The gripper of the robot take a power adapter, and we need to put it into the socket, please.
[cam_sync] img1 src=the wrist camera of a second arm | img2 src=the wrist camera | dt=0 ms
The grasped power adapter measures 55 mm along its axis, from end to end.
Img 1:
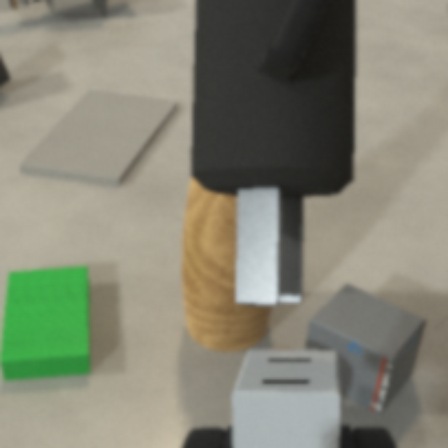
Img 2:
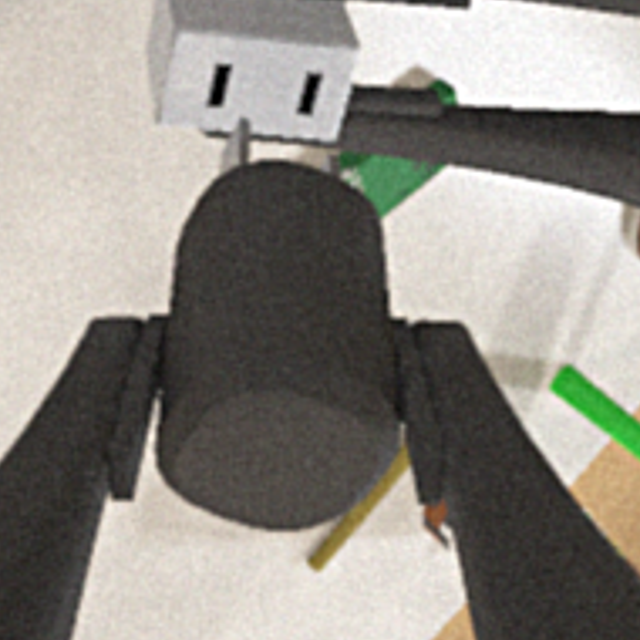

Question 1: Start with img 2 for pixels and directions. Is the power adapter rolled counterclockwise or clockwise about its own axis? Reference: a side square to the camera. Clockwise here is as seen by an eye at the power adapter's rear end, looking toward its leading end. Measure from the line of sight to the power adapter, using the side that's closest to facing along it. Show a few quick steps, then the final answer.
Across its leading end, its midline runs from (230, 132) to (327, 172)
Square to the camera, that would run from (225, 152) to (334, 153)
So it's rolled about 26° clockwise
=> Clockwise
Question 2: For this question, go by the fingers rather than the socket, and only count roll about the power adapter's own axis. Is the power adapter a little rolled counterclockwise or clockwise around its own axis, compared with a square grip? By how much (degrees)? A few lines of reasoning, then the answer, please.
Across its leading end, its midline runs from (230, 132) to (327, 172)
Square in the fingers, that would run from (225, 152) to (334, 153)
So it's rolled about 26° clockwise
=> Clockwise, 26°
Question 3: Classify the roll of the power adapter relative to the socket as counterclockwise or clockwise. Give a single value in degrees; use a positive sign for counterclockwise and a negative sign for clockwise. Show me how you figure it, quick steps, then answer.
Across its leading end, its midline runs from (230, 132) to (327, 172)
Matched to the socket, that would run from (226, 143) to (332, 162)
So it's rolled about 14° clockwise
=> -14
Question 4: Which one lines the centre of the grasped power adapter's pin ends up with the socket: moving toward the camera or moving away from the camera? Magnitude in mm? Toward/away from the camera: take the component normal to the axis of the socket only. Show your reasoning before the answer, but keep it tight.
Img 2: leading end at (280, 152), socket at (264, 89)
Img 1: leading end at (270, 304), socket at (287, 370)
Let g be the gap along the axis, d the offset away from img 2's camera, and s the offset to the right in img 2
s ≈ -0.1 mm
In img 2 it looks 8.5 mm out along the axis: 0.57 g + 0.82 d = 8.5
In img 1 it looks 10.4 mm out along the axis: 0.96 g - 0.1 d - 0.25 s = 10.4
Solving: g = 11.1 mm, d = 2.7 mm
=> Toward, 2.7 mm
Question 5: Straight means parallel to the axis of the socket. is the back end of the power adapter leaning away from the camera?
no
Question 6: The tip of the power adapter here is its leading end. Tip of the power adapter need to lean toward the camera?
Yes
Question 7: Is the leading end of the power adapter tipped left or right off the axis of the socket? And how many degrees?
Right, 8°
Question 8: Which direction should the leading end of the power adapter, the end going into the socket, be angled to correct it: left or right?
left
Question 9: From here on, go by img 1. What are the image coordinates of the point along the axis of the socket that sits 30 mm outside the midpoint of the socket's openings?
(286, 182)
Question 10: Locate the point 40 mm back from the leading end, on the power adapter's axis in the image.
(275, 54)
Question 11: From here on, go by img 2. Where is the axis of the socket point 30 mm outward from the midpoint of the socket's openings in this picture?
(300, 229)
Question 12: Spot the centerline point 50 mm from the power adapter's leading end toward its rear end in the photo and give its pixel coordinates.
(276, 429)
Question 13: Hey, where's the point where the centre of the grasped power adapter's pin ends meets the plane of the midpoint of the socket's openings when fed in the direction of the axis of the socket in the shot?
(267, 105)
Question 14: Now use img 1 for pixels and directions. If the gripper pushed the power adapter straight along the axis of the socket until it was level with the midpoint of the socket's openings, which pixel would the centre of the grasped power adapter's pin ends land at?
(271, 372)
